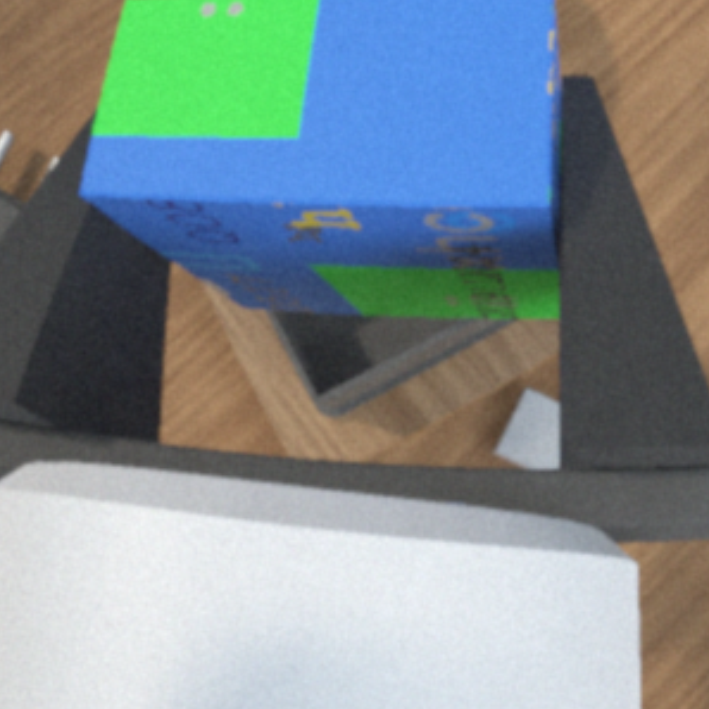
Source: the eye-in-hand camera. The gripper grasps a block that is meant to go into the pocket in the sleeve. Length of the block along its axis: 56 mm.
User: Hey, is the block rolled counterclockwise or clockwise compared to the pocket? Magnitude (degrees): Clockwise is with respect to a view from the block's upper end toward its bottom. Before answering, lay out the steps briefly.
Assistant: Across its bottom, its midline runs from [255, 235] to [562, 241]
Matched to the pocket, that would run from [268, 315] to [539, 162]
So it's rolled about 32° clockwise
Final answer: Clockwise, 32 deg
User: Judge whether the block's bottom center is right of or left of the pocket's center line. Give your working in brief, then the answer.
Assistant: Bottom at [403, 239], pocket at [401, 279]
Gap along the axis ≈ 41.9 mm
Pushed straight in, it lands at [410, 286]
Its miss has a component of 9.3 px right
Scale that way ≈ 4.74 px/mm
Offset = 9.3 / 4.74 = 2.0 mm
Final answer: Right
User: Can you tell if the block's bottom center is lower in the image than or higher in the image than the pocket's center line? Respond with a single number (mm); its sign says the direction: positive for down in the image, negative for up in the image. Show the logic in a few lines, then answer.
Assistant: Bottom at [403, 239], pocket at [401, 279]
Gap along the axis ≈ 41.9 mm
Pushed straight in, it lands at [410, 286]
Its miss has a component of 6.4 px down in the image
Scale that way ≈ 4.64 px/mm
Offset = 6.4 / 4.64 = 1.4 mm
Final answer: +1.4
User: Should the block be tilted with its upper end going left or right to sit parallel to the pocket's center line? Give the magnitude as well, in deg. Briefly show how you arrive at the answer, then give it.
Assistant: Bottom at [403, 239]
50 mm back along its center line: [321, 112]
If it were straight, that would be at [390, 136]
The difference has a component of 70.9 px left
At about 8.65 px/mm, that's 70.9 / 8.65 = 8.2 mm
Its upper end leans asin(8.2 / 50) = 9° that way, so its bottom points right
Final answer: Right, 9 deg
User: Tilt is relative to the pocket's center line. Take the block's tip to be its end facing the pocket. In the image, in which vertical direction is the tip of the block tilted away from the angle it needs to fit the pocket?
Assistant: Down
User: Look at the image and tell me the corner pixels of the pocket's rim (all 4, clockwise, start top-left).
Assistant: [258, 281], [482, 166], [546, 273], [317, 397]
